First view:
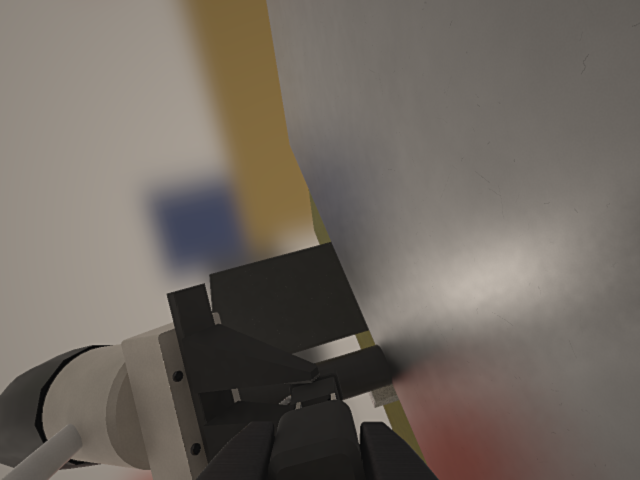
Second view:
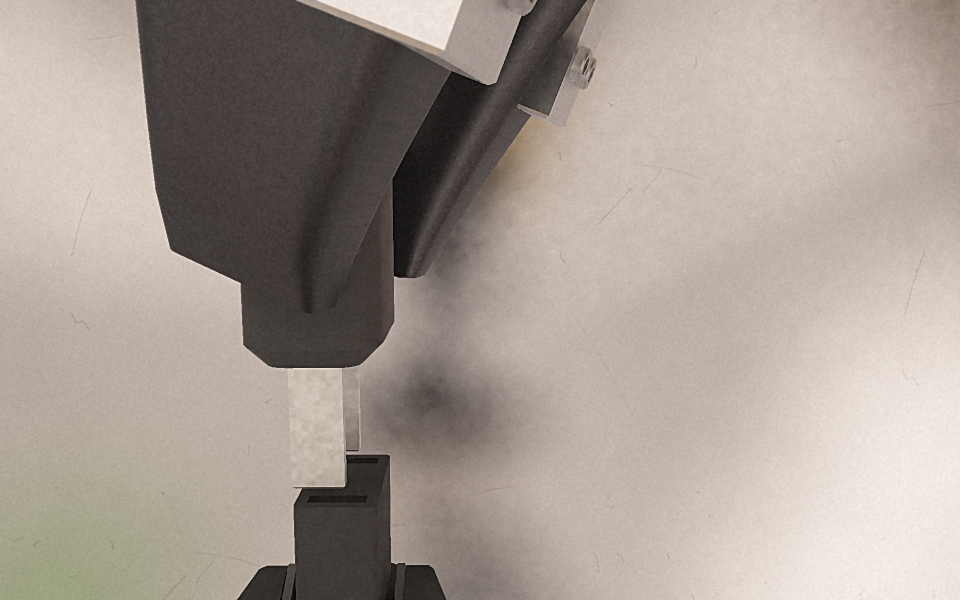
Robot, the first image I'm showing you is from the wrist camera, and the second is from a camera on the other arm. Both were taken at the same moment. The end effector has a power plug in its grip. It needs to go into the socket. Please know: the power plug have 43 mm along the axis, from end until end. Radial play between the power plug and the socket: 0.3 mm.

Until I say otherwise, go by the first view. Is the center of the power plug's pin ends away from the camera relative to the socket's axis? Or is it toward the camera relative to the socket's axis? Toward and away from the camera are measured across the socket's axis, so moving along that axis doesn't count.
Toward

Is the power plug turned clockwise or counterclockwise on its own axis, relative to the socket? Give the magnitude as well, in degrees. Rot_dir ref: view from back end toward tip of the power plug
0°

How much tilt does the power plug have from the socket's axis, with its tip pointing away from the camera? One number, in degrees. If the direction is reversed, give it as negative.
0

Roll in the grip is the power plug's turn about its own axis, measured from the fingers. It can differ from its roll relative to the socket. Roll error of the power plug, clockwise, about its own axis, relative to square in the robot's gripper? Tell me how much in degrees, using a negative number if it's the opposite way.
-15
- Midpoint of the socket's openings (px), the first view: (315, 412)
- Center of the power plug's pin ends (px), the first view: (317, 406)
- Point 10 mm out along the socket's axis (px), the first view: (315, 425)
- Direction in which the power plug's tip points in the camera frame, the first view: [0.01, 0.05, 1.00]
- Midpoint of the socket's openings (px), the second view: (345, 478)
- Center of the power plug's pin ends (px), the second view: (329, 467)
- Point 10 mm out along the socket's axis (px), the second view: (344, 402)
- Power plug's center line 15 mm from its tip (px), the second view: (325, 354)
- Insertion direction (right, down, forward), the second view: [-0.01, 0.99, 0.15]
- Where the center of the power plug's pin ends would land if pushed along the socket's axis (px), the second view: (329, 474)
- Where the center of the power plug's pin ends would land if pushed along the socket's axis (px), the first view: (317, 404)
